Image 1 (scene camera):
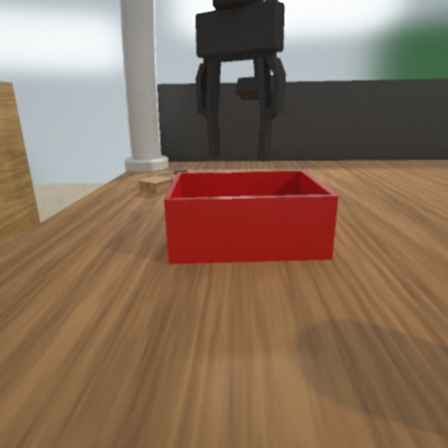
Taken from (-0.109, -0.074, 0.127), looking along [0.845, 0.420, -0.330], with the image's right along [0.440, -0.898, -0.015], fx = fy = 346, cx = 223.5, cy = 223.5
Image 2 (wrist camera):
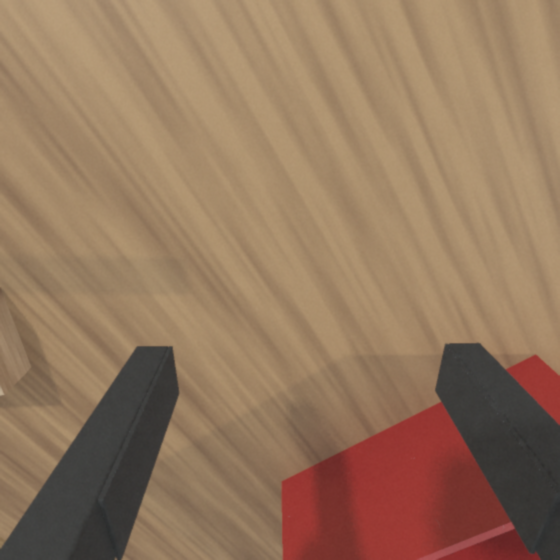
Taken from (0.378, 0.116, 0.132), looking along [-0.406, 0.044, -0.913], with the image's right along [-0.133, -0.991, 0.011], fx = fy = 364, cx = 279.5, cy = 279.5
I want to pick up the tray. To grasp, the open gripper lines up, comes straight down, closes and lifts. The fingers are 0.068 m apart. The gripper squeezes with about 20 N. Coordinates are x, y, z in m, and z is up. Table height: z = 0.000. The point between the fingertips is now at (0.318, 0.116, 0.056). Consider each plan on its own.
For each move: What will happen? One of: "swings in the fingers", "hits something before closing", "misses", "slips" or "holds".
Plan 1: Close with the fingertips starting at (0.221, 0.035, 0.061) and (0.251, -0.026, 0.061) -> misses
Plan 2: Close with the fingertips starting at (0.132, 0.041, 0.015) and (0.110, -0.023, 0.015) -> hits something before closing
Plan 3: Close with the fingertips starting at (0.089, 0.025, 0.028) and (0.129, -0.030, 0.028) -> misses
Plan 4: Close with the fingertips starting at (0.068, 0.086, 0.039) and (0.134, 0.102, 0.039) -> hits something before closing
